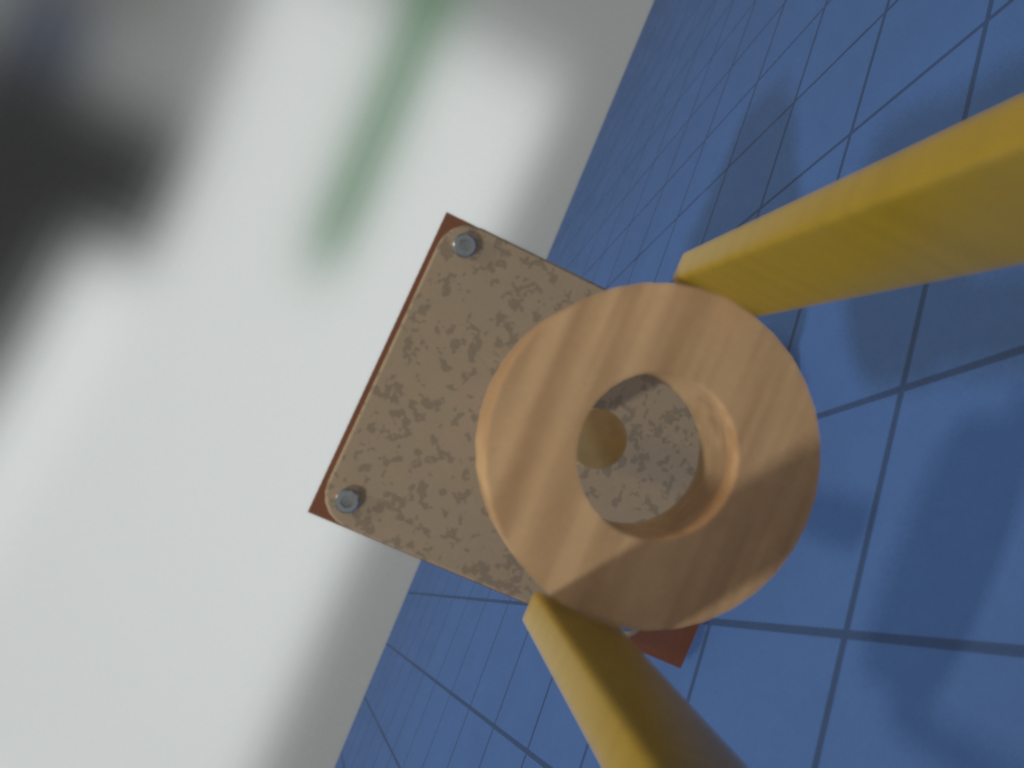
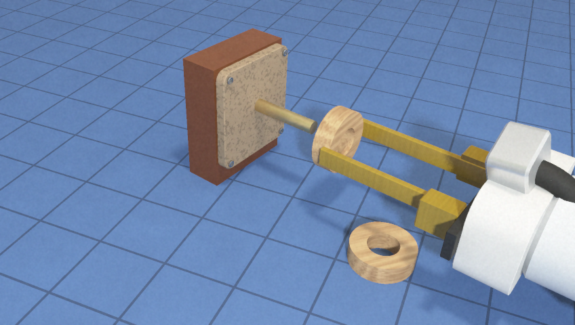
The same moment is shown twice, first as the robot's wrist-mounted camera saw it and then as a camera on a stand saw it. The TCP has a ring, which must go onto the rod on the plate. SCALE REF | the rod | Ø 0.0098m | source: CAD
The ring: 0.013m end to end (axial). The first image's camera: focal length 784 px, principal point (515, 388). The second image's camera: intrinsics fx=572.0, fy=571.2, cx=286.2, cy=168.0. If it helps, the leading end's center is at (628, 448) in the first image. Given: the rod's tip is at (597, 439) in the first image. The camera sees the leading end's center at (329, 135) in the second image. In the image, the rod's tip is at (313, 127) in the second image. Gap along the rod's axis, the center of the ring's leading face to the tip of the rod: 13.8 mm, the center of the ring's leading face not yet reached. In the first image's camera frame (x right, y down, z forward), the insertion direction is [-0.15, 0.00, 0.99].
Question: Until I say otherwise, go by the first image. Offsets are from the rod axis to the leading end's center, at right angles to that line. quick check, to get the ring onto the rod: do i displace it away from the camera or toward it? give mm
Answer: toward the camera, 1.0 mm
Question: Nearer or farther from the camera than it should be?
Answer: farther
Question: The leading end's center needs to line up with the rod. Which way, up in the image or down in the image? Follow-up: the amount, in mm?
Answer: Up, 0.2 mm
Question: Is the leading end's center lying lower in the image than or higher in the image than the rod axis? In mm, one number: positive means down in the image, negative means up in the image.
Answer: 0.2
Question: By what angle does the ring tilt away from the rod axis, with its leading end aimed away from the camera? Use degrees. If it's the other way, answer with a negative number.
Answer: 0
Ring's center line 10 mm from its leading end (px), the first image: (650, 454)
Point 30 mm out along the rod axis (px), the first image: (659, 454)
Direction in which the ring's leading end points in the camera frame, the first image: [-0.15, 0.00, 0.99]
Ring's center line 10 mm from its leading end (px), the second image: (342, 141)
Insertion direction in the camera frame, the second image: [-0.80, -0.38, 0.47]
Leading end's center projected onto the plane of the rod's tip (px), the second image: (313, 129)
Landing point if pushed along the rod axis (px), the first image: (603, 441)
